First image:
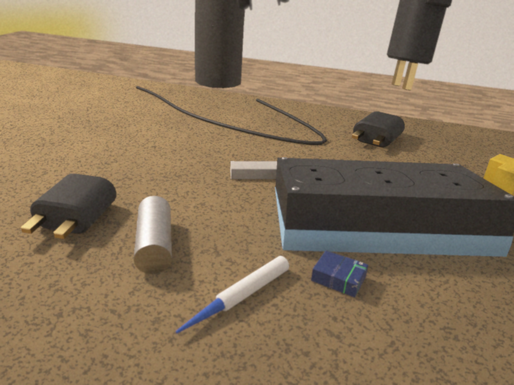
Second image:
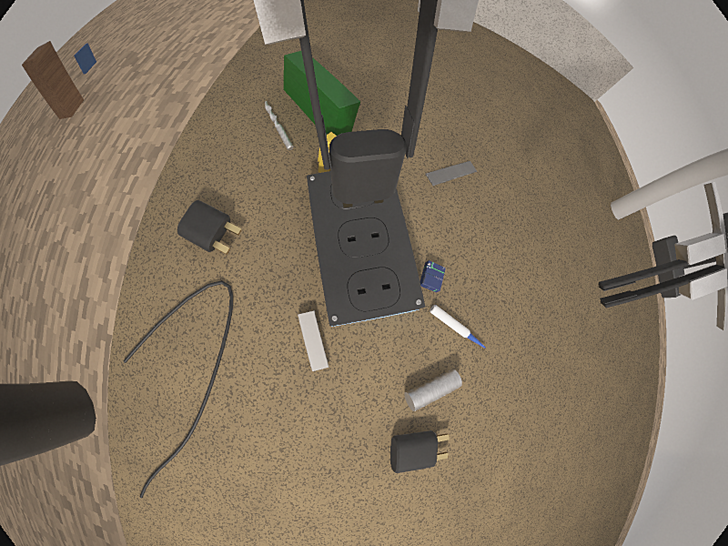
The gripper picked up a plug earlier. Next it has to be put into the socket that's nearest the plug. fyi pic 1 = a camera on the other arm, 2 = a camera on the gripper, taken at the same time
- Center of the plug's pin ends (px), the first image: (400, 87)
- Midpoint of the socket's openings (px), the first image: (383, 176)
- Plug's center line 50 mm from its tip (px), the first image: (421, 8)
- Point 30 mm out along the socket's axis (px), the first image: (389, 135)
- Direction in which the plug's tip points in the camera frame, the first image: [-0.14, 0.93, 0.35]
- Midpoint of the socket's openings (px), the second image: (363, 236)
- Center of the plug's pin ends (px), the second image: (363, 203)
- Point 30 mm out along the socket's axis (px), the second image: (365, 224)
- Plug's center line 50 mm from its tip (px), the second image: (367, 155)
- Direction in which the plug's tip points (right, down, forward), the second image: [-0.05, 0.31, 0.95]
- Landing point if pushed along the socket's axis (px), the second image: (359, 233)
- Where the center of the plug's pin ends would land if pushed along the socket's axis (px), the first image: (387, 175)
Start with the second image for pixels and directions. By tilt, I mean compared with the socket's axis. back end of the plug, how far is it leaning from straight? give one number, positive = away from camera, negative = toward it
+5.7°
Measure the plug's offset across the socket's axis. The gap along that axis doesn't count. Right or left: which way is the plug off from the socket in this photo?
It's off to the left.
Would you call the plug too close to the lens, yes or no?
No
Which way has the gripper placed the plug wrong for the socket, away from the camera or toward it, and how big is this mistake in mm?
Away from the camera, 2.5 mm.
